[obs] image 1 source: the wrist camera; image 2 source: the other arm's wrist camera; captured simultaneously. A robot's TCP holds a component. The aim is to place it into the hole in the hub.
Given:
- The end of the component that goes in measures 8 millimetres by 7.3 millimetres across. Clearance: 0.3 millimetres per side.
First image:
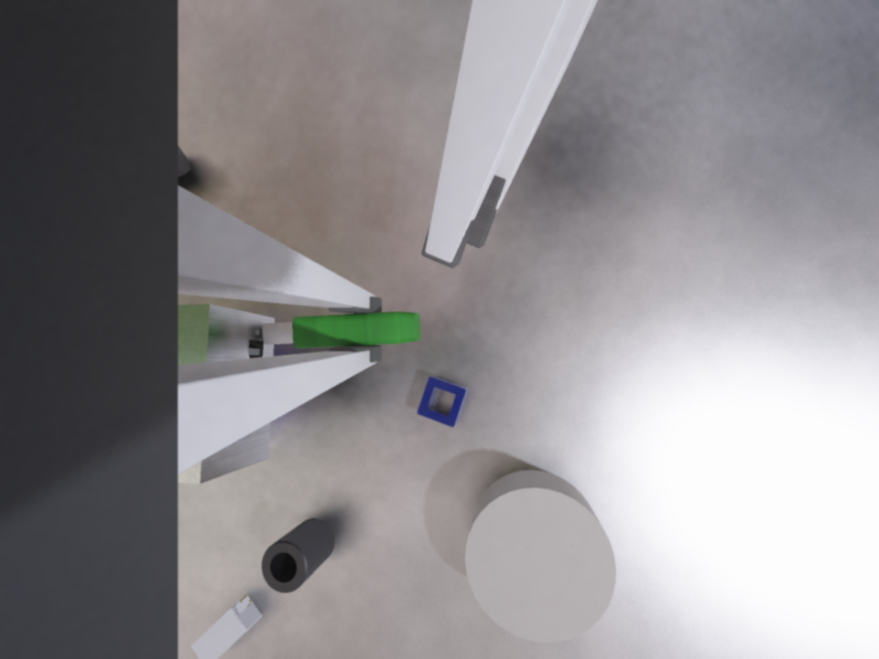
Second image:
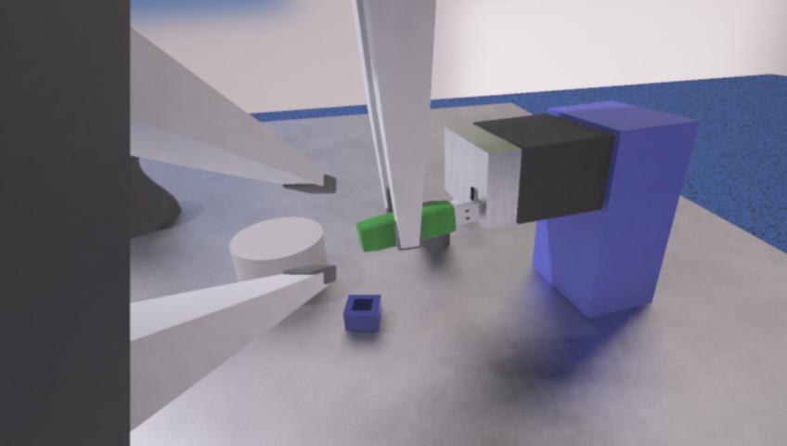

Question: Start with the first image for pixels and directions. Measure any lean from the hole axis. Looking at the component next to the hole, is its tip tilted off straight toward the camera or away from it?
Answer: Its tip is tilted off toward the camera.

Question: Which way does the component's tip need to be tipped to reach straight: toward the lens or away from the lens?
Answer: Away from the lens, by 3.6°.

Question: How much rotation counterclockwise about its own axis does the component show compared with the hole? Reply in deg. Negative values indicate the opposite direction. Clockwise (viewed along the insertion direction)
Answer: 5.4

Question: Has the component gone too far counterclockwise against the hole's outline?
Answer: Yes

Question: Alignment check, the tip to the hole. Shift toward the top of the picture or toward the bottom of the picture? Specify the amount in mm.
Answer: 6.1 mm down

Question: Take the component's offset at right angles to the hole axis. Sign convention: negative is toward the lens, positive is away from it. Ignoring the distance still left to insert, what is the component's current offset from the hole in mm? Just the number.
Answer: 4.2

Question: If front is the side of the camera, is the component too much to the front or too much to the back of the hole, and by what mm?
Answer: Too much to the back, 4.2 mm.
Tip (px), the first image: [267, 334]
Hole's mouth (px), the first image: [256, 351]
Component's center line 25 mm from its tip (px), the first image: [336, 330]
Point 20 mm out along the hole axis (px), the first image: [310, 351]
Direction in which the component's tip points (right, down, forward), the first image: [-0.99, 0.05, 0.10]
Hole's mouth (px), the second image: [473, 195]
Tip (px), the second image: [475, 209]
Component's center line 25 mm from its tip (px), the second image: [423, 222]
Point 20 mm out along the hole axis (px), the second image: [432, 202]
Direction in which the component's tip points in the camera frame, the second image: [0.95, -0.23, 0.20]
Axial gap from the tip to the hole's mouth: 1.8 mm
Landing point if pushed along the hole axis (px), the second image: [479, 208]
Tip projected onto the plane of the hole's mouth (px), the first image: [263, 334]

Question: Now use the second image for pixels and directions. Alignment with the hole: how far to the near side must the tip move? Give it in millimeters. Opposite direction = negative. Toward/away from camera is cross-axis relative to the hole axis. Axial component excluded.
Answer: -4.2
